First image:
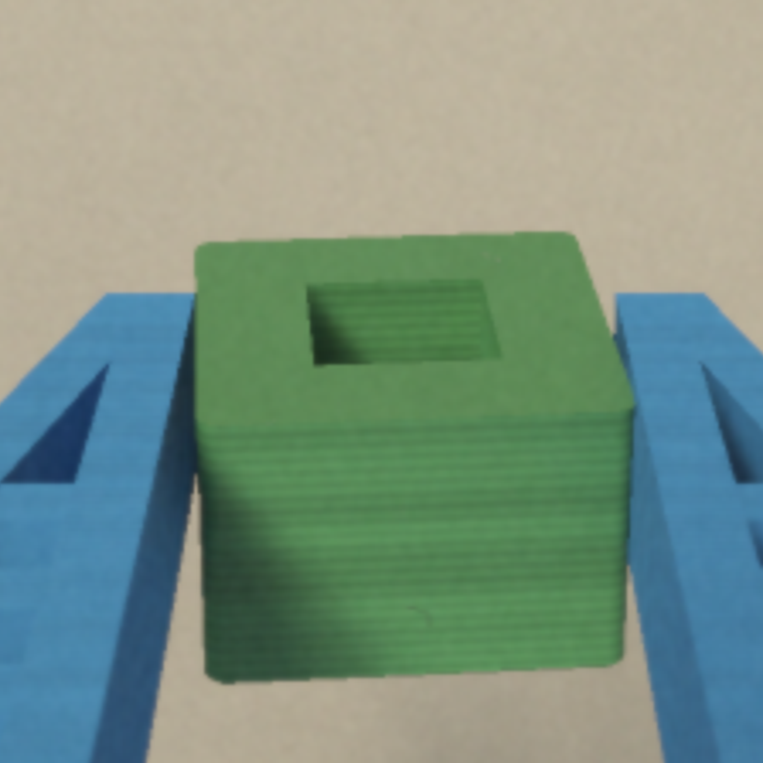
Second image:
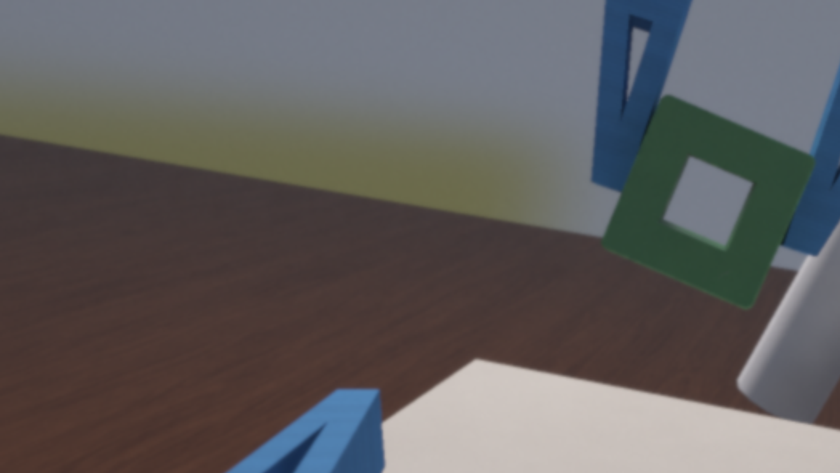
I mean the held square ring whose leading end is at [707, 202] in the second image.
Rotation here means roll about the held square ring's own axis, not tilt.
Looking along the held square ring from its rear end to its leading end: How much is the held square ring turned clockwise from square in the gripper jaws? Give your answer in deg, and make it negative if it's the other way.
-5

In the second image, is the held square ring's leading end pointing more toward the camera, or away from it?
Toward
